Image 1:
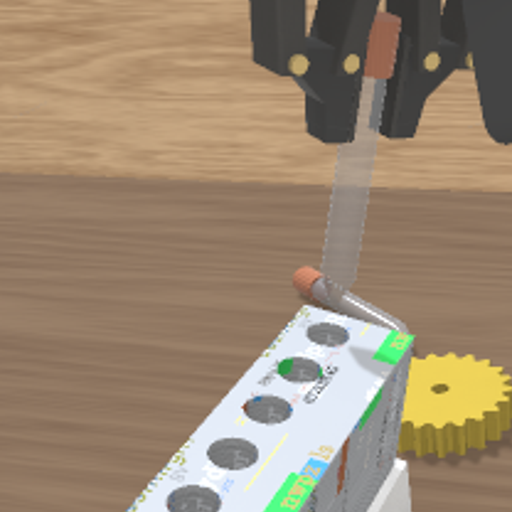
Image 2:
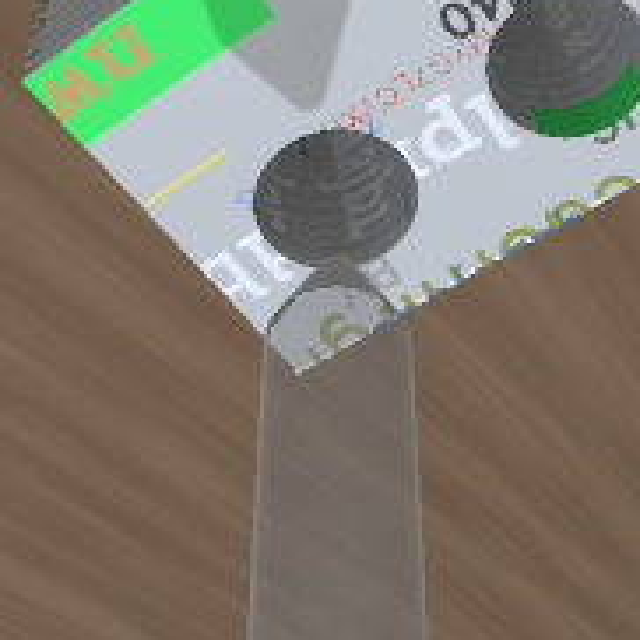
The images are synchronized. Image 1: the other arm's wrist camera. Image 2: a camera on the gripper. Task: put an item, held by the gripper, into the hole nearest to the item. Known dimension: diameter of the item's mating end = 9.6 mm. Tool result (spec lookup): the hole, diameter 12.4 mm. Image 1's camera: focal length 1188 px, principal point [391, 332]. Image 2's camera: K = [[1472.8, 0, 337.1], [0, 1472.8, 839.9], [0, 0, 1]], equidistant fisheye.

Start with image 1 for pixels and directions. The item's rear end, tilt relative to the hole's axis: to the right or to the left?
right
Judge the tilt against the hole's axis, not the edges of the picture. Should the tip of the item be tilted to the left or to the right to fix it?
The tip should be tilted to the right.
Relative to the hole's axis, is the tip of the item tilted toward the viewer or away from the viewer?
toward
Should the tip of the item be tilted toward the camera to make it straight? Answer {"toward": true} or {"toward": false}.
{"toward": false}
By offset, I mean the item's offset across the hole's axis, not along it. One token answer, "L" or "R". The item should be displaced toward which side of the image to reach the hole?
L
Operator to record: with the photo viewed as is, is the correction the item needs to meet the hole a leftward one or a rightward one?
Leftward
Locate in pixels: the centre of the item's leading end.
[333, 304]
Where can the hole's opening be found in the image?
[327, 334]
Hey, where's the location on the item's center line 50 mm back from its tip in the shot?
[359, 131]
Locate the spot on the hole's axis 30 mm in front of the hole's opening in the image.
[338, 240]
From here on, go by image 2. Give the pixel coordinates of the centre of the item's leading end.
[337, 268]
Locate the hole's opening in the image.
[336, 201]
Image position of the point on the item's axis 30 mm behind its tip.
[337, 588]
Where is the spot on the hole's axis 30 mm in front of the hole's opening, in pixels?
[383, 451]
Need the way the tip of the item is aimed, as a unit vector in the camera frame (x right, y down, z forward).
[0.00, -0.85, 0.53]
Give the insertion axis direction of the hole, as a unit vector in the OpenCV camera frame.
[-0.09, -0.81, 0.58]
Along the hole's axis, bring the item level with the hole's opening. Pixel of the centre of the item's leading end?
[325, 200]
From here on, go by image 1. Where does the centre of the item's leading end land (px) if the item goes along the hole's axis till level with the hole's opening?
[330, 333]
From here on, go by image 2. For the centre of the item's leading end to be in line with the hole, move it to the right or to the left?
right
